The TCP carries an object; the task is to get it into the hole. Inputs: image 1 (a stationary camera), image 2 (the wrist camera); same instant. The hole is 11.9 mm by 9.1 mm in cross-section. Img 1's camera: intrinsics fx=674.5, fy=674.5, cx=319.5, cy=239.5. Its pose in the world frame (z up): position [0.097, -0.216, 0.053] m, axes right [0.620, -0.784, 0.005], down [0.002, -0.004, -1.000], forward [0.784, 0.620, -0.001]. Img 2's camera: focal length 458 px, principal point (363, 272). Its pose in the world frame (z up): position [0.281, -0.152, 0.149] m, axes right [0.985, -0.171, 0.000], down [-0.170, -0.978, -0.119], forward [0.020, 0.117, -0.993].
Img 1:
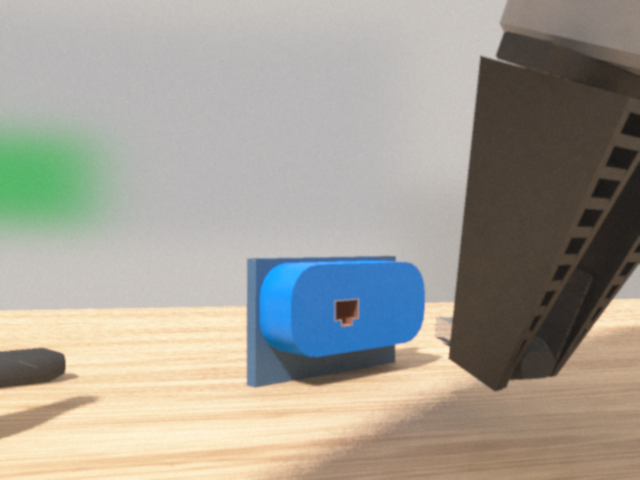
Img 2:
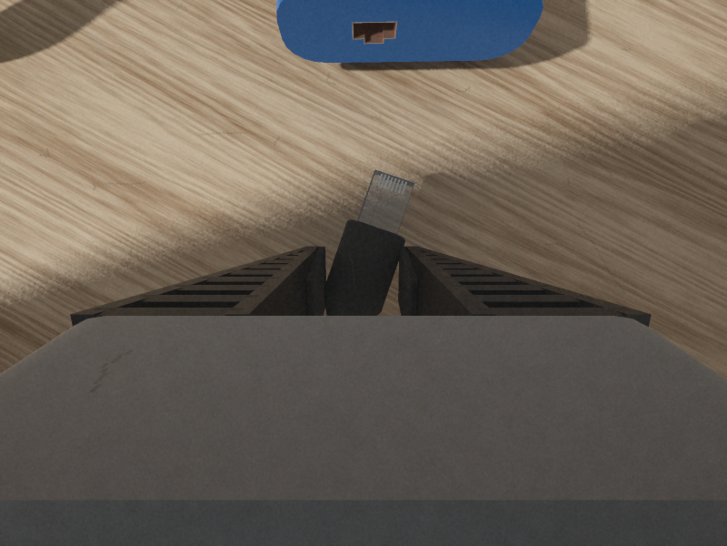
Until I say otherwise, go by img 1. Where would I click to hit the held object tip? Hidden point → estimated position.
(450, 326)
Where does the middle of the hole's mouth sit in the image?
(346, 309)
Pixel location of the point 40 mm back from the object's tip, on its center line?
(532, 362)
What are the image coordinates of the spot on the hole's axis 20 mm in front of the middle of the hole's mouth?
(387, 314)
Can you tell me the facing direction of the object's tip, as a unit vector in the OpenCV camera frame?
[-0.38, -0.13, 0.91]
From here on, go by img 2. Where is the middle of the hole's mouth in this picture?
(374, 30)
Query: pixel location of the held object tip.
(394, 178)
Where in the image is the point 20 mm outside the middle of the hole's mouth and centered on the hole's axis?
(375, 97)
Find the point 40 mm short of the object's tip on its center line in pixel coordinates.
(348, 313)
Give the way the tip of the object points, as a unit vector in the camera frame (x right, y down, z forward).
[0.32, -0.95, -0.01]
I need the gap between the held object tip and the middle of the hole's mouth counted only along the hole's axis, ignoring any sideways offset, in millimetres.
42.8 mm
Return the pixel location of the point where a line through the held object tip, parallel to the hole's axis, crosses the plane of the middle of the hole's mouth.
(390, 35)
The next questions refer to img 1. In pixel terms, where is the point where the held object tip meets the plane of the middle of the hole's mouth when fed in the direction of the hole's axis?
(356, 315)
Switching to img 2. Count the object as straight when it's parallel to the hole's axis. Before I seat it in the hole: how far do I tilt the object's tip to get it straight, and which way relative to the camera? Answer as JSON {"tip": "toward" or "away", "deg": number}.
{"tip": "away", "deg": 7}
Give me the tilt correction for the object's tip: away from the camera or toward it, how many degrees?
Away from the camera, 7°
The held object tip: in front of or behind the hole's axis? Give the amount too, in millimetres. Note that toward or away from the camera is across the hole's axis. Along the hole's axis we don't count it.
Behind, 2.7 mm
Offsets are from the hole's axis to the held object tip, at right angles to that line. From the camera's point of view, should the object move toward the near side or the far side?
Toward the near side.
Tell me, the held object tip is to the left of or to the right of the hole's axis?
Right
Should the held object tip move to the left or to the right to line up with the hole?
Left
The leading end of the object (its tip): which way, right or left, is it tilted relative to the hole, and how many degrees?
Right, 20°
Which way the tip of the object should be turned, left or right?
It should be turned to the left.
